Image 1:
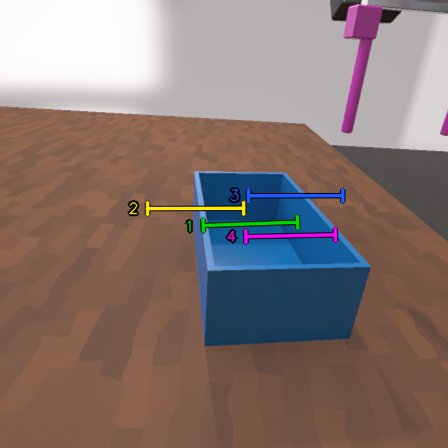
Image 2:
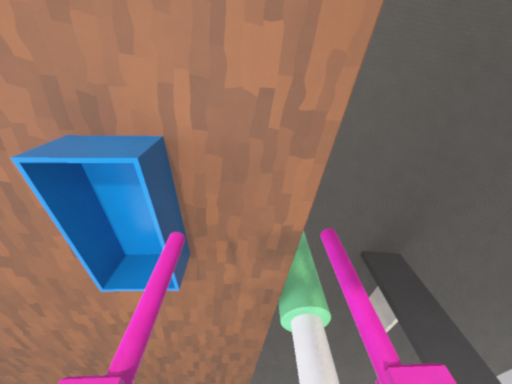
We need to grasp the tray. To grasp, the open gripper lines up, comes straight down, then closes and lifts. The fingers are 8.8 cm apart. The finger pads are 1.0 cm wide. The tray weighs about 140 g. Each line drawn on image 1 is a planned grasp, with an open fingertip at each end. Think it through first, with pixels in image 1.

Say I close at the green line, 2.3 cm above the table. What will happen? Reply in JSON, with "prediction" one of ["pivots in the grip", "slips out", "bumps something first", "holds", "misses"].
Open fingertips: [203, 225] and [297, 222]
Way in: a finger hits the tray at [199, 190].
Answer: {"prediction": "bumps something first"}
